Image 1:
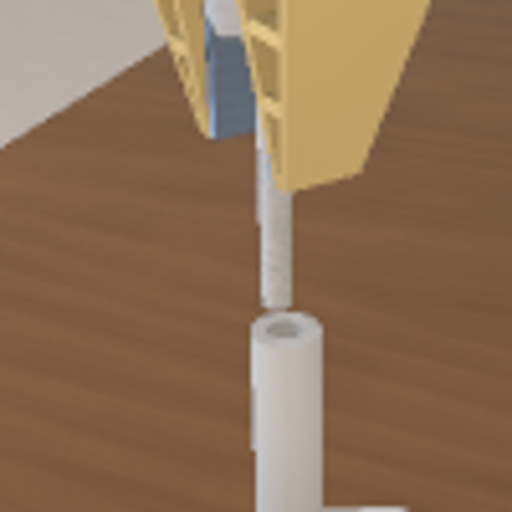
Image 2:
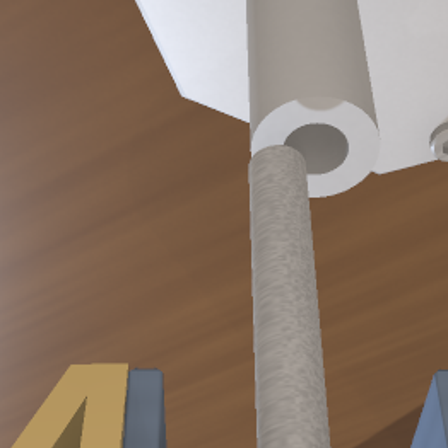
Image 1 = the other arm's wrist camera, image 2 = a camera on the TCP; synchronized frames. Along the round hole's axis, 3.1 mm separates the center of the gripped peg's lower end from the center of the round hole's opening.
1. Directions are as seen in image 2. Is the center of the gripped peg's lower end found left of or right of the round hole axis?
Left
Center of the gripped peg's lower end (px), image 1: (277,302)
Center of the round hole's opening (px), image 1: (285,329)
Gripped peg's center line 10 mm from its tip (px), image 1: (276,246)
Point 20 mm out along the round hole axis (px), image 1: (282,214)
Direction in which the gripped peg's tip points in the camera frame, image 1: [0.09, 0.86, 0.51]
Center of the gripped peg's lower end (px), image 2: (277,167)
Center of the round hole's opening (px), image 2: (315,149)
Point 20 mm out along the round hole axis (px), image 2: (333,328)
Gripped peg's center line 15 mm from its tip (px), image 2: (285,302)
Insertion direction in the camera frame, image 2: [-0.07, -0.78, 0.63]
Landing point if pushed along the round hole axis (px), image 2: (276,143)
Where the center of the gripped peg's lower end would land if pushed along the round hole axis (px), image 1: (278,319)
